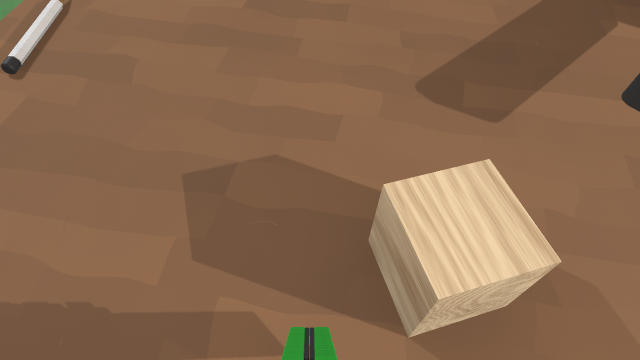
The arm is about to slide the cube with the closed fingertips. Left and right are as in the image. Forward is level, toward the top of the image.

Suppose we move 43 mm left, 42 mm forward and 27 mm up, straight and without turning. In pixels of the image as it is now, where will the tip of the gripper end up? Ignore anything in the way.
[191, 204]

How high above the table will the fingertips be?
38 mm

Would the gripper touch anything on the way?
No.

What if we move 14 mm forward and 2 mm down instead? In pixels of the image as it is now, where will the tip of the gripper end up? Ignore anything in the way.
[310, 309]
